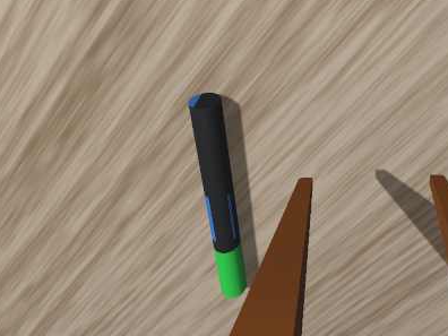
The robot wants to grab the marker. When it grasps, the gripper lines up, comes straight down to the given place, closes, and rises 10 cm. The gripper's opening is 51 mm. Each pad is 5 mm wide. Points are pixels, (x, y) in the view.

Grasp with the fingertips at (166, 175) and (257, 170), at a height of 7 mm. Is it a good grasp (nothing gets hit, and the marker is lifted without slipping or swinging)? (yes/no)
yes
